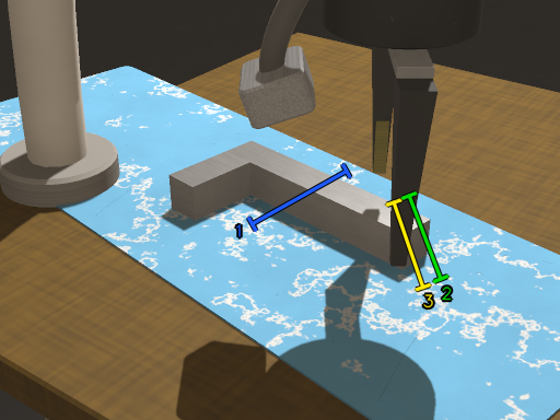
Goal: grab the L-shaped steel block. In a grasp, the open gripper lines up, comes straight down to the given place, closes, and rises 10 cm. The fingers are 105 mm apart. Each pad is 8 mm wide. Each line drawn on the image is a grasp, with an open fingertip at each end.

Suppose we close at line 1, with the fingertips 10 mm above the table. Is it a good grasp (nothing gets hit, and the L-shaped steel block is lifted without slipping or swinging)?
Yes
